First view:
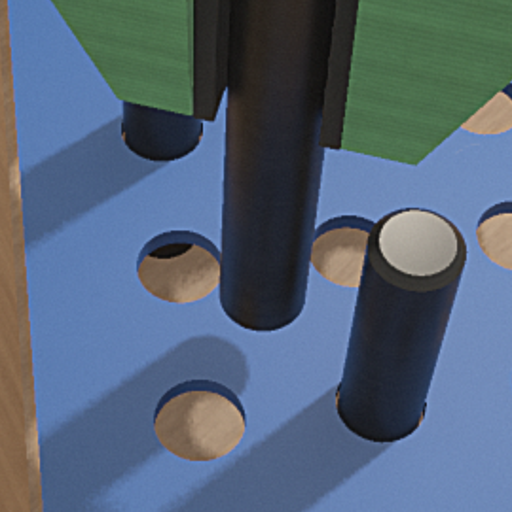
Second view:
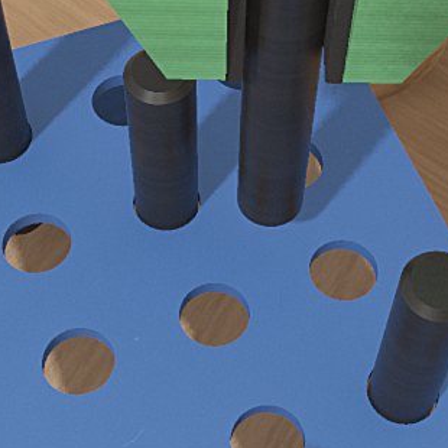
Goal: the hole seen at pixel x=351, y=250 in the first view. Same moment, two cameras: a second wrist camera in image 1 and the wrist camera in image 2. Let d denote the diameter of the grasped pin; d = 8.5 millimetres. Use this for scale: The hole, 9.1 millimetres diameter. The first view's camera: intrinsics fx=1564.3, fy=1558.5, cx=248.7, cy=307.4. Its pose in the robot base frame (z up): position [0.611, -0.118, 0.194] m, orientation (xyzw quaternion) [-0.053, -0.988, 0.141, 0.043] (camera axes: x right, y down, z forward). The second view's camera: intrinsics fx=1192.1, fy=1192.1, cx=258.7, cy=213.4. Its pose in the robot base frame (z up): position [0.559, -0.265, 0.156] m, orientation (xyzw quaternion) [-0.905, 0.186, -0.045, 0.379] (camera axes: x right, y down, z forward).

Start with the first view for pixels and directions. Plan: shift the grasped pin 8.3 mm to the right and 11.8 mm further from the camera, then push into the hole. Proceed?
Yes. It's already straight, so go ahead.
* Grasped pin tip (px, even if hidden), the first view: [261, 299]
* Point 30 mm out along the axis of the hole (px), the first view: [382, 66]
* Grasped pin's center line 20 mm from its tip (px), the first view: [272, 180]
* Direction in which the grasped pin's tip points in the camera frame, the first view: [-0.04, 0.52, 0.86]
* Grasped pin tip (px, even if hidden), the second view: [269, 202]
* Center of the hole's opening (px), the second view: [214, 314]
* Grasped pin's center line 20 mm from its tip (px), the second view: [277, 110]
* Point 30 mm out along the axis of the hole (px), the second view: [216, 189]
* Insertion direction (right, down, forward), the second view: [-0.04, 0.52, 0.86]
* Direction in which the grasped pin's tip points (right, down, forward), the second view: [-0.04, 0.52, 0.86]
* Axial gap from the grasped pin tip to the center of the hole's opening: 7.0 mm
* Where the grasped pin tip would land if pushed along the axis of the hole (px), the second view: [267, 229]
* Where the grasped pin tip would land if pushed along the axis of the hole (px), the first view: [258, 335]
